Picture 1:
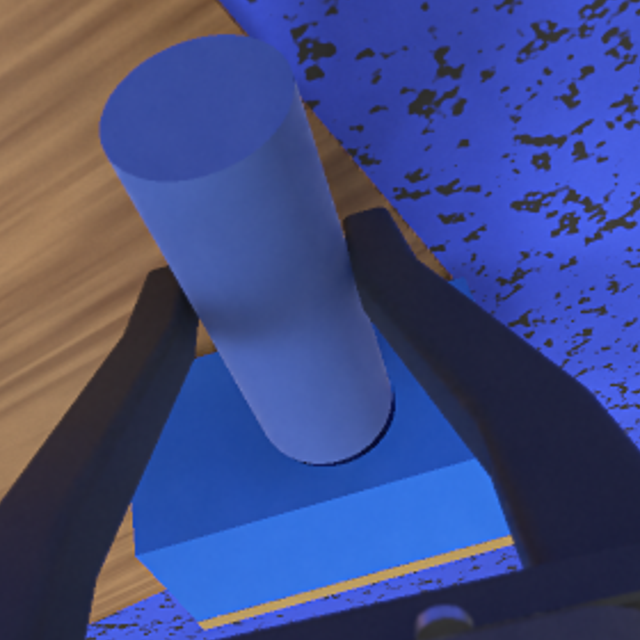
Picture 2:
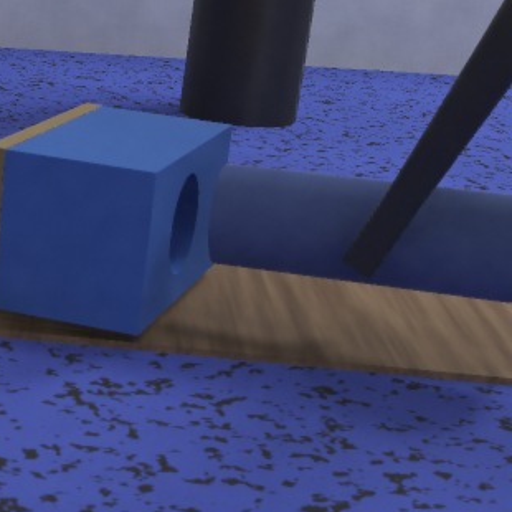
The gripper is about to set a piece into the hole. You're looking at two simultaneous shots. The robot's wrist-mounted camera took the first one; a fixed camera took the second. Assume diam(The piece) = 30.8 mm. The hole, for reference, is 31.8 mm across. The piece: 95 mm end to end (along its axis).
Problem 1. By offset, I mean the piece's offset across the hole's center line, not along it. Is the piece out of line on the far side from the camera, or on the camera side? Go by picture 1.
On the camera side, 5 mm.
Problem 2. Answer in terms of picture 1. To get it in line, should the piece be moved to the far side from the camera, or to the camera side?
To the far side from the camera, 5 mm.
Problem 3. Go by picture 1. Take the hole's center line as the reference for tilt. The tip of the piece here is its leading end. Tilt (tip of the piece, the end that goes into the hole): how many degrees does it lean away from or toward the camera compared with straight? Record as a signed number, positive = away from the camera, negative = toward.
2°
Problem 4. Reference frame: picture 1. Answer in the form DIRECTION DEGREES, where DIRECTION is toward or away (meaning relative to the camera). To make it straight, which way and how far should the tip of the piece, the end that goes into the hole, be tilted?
toward 2
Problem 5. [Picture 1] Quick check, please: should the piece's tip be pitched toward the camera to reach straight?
Yes
